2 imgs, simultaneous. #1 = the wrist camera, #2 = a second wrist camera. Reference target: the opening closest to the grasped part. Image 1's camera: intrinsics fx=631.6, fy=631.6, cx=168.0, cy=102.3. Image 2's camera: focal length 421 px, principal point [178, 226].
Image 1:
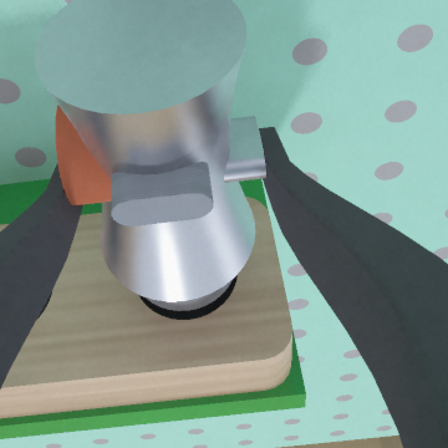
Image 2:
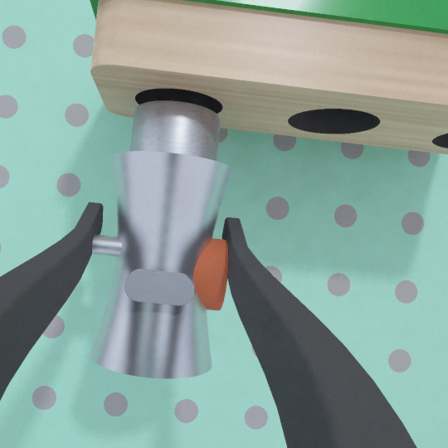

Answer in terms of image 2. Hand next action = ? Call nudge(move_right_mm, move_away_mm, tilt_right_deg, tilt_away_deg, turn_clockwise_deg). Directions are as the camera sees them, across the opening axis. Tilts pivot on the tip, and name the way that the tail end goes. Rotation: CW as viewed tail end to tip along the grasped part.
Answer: nudge(0.0, 0.1, 0, 0, 0)
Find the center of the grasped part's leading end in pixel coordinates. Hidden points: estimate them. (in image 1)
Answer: [184, 264]
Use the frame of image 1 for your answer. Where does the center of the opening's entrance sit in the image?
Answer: [185, 270]
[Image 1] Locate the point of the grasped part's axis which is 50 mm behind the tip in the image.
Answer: [152, 105]
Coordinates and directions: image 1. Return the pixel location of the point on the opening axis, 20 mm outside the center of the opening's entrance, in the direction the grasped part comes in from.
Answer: [175, 218]
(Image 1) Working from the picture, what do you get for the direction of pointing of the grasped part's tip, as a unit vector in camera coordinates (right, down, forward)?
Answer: [0.12, 0.70, 0.70]
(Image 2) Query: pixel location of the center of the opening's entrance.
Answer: [178, 104]
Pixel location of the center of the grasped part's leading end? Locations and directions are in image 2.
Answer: [177, 114]
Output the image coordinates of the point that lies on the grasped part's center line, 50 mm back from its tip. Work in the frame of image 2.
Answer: [157, 302]
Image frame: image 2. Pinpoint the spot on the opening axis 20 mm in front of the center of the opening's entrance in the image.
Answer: [170, 178]
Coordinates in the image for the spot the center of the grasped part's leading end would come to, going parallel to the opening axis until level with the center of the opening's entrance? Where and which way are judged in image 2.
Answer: [178, 104]
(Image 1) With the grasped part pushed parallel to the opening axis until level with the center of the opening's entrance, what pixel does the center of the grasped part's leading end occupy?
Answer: [185, 270]
